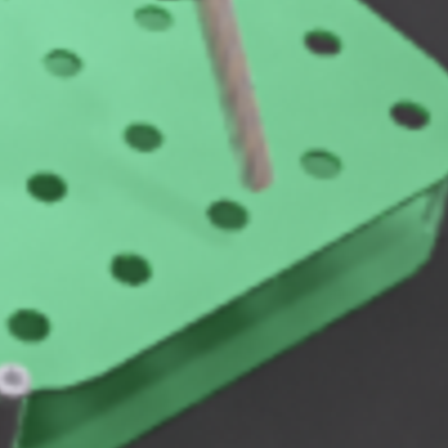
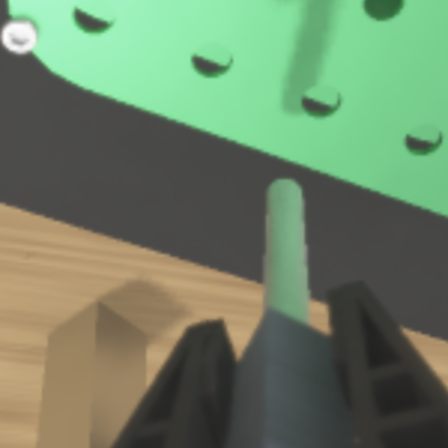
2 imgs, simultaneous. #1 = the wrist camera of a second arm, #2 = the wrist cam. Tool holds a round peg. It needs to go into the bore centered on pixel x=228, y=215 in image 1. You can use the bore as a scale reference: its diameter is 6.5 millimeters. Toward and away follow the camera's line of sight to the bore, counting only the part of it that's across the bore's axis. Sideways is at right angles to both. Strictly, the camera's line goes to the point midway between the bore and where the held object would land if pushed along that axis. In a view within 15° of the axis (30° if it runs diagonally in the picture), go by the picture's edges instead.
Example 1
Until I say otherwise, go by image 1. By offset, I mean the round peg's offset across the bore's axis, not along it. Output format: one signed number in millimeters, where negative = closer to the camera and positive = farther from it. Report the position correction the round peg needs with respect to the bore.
8.8

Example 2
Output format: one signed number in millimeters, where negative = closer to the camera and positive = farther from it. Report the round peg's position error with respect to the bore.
-8.8

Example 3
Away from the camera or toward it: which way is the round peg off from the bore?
toward

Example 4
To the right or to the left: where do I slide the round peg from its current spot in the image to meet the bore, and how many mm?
To the left, 2.8 mm

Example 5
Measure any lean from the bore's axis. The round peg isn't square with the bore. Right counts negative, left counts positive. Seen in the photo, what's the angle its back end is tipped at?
19.9°
